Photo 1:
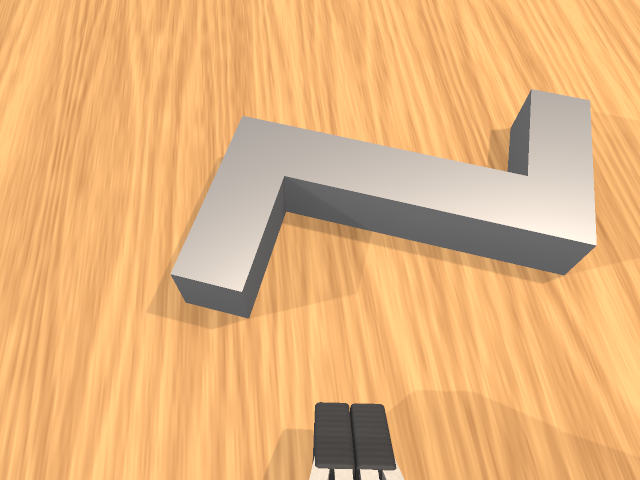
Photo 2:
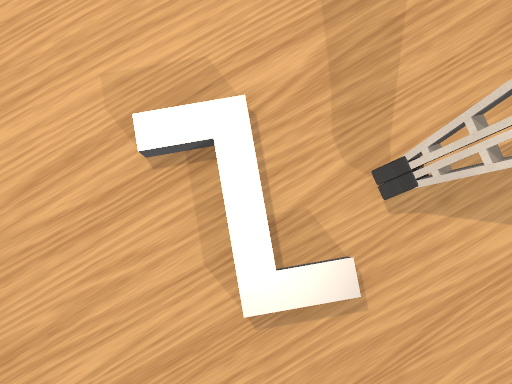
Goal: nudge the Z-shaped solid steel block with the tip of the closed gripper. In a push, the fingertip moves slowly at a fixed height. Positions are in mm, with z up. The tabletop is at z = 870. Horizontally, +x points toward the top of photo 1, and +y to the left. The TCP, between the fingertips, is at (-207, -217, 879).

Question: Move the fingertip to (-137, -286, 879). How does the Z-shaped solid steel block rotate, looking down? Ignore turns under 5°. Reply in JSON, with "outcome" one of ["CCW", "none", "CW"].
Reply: {"outcome": "CCW"}
